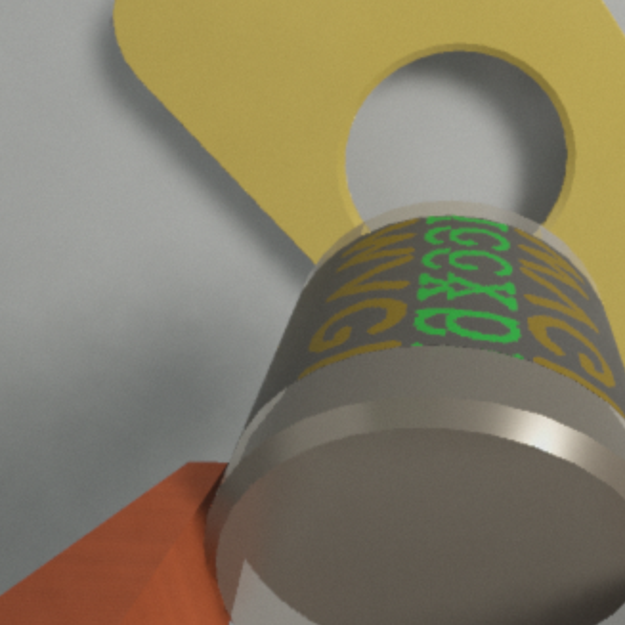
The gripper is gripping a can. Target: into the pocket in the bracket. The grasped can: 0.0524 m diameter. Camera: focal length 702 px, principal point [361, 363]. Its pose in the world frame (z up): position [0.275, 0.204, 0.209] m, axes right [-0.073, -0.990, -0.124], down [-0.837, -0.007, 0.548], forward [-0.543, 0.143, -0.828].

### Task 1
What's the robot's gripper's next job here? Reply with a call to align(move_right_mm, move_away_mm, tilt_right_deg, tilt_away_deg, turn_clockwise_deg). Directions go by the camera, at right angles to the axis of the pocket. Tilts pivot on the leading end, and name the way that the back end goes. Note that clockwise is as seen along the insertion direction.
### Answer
align(0.0, -2.0, 0, 0, 0)

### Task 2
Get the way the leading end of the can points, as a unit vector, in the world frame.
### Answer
[0.00, 0.00, -1.00]

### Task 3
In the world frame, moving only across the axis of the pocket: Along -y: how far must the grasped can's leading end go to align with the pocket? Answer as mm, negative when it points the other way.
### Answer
0.1

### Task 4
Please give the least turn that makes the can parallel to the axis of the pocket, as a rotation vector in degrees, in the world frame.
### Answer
[0, 0, 0]
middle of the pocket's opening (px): [453, 171]
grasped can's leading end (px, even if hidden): [445, 342]
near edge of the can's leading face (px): [451, 208]
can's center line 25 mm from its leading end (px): [441, 434]
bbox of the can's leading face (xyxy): [308, 208, 591, 450]
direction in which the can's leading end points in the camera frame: [0.12, -0.55, 0.83]
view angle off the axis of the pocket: 18.1°
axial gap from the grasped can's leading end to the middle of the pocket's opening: 85.5 mm
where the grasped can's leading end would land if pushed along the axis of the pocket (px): [453, 178]
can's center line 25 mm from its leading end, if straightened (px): [441, 434]
